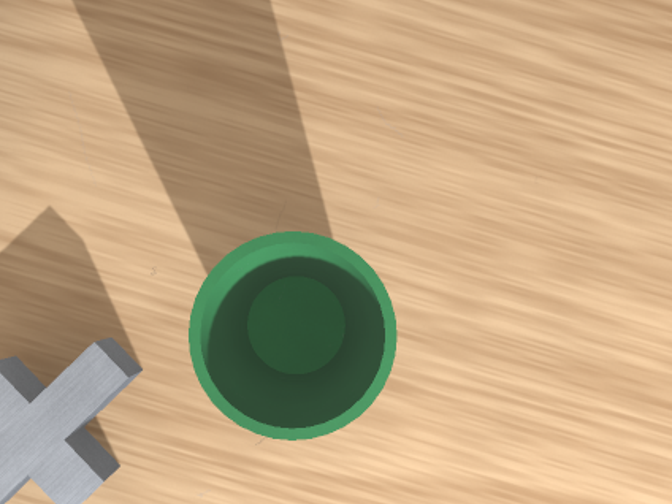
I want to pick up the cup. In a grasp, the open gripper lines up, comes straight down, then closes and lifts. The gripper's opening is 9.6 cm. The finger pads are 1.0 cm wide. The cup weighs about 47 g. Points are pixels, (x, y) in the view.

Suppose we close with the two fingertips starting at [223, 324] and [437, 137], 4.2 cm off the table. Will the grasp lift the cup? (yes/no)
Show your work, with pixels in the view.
Way in: a finger hits the cup at [201, 327].
Answer: no
